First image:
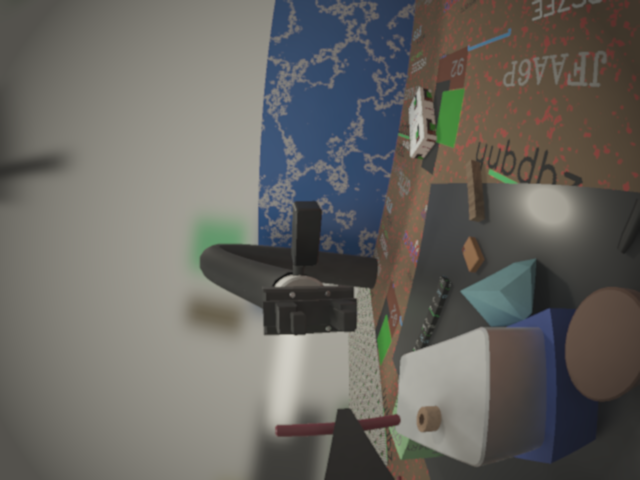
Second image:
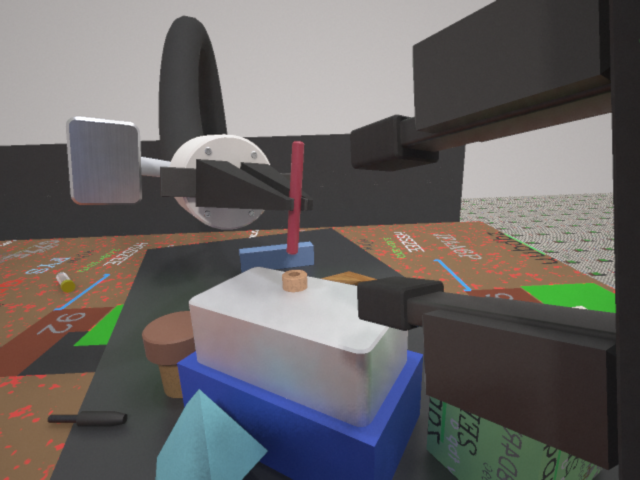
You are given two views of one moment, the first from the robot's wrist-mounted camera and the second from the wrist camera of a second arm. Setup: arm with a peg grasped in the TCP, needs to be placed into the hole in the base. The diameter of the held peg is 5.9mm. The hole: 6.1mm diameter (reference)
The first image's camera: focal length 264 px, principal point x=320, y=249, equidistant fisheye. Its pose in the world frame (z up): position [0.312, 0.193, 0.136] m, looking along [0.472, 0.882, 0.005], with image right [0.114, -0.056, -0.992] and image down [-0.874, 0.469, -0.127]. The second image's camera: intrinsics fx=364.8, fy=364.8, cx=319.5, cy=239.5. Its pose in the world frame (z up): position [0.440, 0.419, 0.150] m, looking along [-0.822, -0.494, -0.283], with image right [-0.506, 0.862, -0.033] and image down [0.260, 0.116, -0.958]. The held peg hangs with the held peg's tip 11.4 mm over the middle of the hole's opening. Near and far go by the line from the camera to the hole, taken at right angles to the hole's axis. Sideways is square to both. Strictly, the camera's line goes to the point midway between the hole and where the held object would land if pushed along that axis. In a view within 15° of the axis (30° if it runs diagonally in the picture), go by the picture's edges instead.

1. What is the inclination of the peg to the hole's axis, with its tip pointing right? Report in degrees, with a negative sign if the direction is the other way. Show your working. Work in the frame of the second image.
Tip at x=292, y=253
50 mm back along its center line: x=297, y=153
If it were straight, that would be at x=286, y=153
The difference has a component of 11.5 px right
At about 2.08 px/mm, that's 11.5 / 2.08 = 5.5 mm
Its tail end leans asin(5.5 / 50) = 6° that way, so its tip points left
Answer: -6
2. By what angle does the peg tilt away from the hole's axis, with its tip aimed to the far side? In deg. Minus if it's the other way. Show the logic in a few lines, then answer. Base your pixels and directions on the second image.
If it were straight, the peg would be seen about 72° from end-on
It's seen about 80° from end-on
Its tail end leans 80 - 72 = 8° to the far side, so its tip points to the near side
Answer: -8
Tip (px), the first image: x=399, y=419
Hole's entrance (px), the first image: x=421, y=419
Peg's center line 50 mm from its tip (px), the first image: x=288, y=430
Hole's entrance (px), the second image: x=294, y=274
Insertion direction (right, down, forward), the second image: [0.03, 0.96, 0.28]
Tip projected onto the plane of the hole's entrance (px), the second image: x=293, y=274
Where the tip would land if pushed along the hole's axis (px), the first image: x=421, y=418
